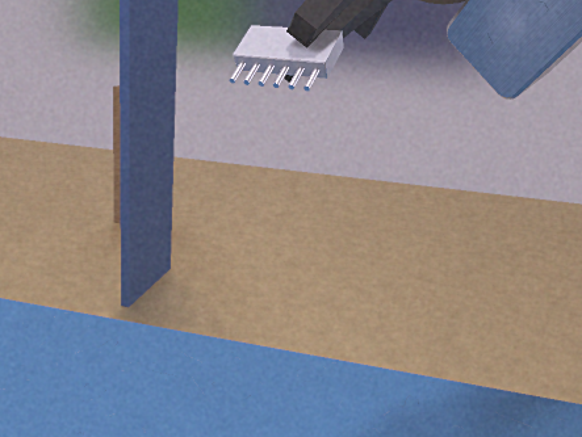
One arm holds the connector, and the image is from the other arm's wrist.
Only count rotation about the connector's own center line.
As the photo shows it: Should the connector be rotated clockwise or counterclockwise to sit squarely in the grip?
Clockwise
